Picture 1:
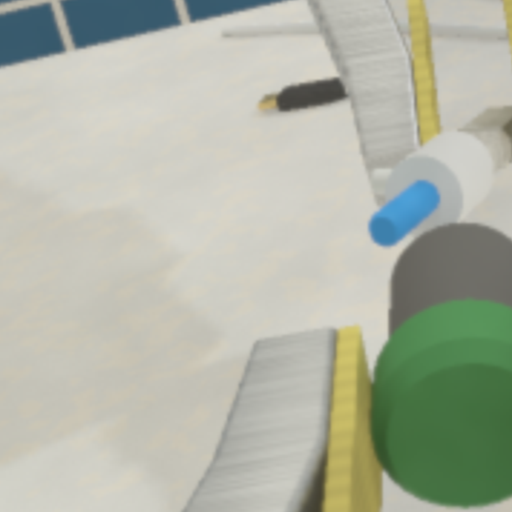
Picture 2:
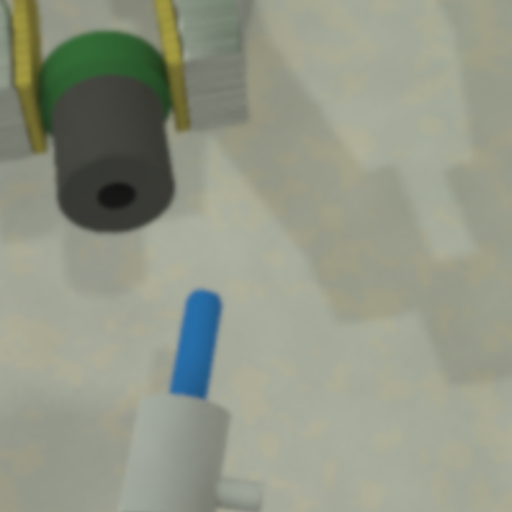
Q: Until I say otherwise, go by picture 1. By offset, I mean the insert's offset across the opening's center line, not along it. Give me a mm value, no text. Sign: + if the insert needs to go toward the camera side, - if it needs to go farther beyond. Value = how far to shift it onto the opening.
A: 3.3

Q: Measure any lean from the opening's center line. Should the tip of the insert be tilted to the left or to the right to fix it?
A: The tip should be tilted to the right.

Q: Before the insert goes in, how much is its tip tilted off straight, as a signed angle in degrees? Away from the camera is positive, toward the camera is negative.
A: -13°

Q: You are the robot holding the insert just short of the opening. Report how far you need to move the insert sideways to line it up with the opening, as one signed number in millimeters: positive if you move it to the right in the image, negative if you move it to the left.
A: +8.7 mm

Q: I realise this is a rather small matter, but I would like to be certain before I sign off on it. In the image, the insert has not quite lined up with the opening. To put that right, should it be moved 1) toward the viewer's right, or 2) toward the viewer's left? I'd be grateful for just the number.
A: 1
